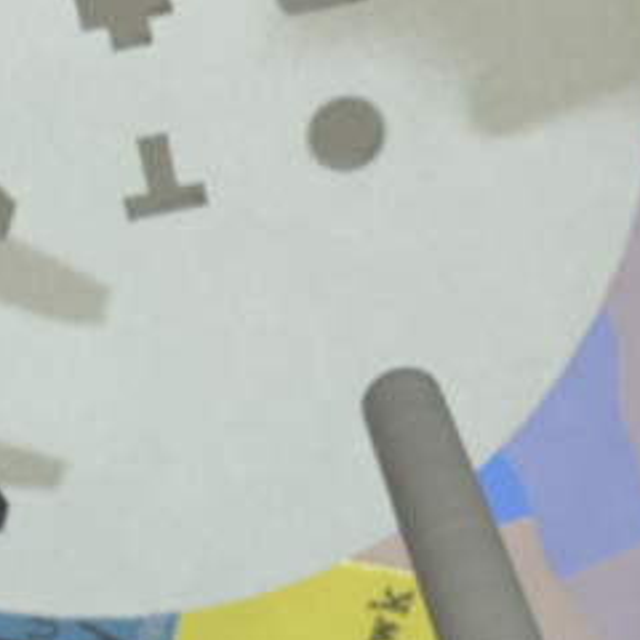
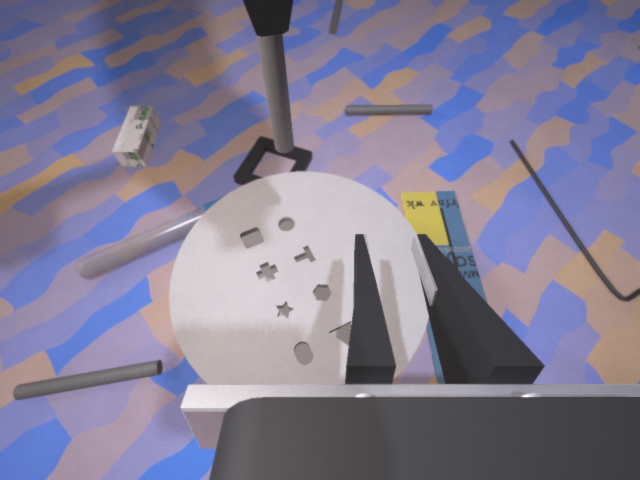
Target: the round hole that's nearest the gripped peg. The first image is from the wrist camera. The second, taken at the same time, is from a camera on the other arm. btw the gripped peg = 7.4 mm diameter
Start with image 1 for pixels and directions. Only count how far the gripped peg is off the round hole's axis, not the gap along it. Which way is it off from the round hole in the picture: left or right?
Left

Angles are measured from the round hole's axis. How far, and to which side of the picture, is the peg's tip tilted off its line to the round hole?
3° to the left

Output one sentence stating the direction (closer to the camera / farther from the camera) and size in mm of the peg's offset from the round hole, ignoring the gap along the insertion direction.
The peg is 3.8 mm farther from the camera.

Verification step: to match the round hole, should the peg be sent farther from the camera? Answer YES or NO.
NO

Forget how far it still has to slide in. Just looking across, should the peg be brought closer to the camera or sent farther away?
closer
